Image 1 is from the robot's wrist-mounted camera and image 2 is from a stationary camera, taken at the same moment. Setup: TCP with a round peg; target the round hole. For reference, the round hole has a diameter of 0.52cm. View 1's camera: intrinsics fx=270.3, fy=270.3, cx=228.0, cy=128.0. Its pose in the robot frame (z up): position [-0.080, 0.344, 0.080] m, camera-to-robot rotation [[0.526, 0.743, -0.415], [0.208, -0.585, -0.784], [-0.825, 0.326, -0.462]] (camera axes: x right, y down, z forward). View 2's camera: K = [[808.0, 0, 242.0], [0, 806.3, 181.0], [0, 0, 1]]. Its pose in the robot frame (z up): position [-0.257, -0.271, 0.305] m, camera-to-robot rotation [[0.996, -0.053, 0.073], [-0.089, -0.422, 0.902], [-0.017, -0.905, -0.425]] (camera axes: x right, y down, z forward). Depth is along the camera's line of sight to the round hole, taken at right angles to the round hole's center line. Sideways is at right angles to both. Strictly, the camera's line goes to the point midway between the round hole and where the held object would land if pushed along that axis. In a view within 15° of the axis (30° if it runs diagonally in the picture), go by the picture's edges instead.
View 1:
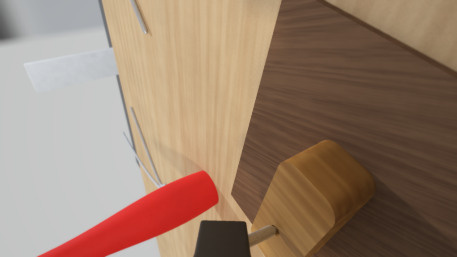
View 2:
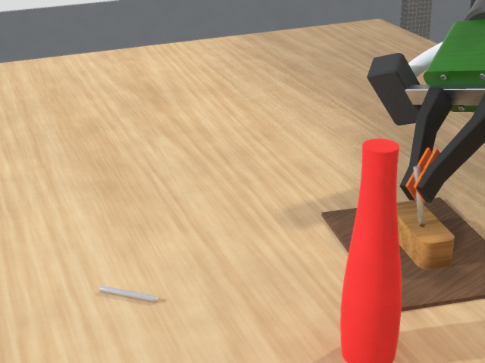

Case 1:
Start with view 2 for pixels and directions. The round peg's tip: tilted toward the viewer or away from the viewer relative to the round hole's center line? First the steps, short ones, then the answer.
If it were straight, the round peg would be seen about 62° from end-on
It's seen about 73° from end-on
Its tail end leans 73 - 62 = 11° away from the viewer, so its tip points toward the viewer
So: toward

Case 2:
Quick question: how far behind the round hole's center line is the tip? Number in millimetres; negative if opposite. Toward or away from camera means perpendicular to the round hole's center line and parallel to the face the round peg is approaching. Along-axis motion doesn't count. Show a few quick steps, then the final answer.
View 2: tip at (421, 224), round hole at (423, 225)
View 1: tip at (275, 228), round hole at (275, 230)
Let g be the gap along the axis, d the offset away from view 2's camera, and s the offset to the right in view 2
s ≈ -1.1 mm
In view 2 it looks 1.0 mm out along the axis: 0.88 g + 0.47 d = 1.0
In view 1 it looks -0.5 mm out along the axis: 0.9 g - 0.43 d + 0.12 s = -0.5
Solving: g = 0.3 mm, d = 1.5 mm
So: 1.5

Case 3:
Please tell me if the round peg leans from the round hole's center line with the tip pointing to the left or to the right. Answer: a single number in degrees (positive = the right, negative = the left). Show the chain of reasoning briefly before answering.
Tip at (421, 224)
30 mm back along its center line: (418, 184)
If it were straight, that would be at (424, 186)
The difference has a component of 7.0 px to the left
At about 1.43 px/mm, that's 7.0 / 1.43 = 4.9 mm
Its tail end leans asin(4.9 / 30) = 9° that way, so its tip points to the right
So: 9

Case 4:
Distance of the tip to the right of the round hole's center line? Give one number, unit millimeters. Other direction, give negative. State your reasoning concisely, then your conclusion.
Tip at (421, 224), round hole at (423, 225)
Gap along the axis ≈ 0.3 mm
Pushed straight in, it lands at (421, 224)
Its miss has a component of 1.6 px to the left
Scale that way ≈ 1.41 px/mm
Offset = 1.6 / 1.41 = 1.1 mm
So: -1.1
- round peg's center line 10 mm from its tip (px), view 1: (257, 236)
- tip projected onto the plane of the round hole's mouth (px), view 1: (276, 228)

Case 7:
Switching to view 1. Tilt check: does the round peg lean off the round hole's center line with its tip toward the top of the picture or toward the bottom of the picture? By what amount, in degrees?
down, 6°

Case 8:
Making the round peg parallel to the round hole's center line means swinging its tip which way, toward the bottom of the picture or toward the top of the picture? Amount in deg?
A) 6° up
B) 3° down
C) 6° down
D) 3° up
A

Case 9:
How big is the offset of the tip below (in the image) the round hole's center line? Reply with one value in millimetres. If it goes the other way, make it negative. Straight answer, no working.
-0.7
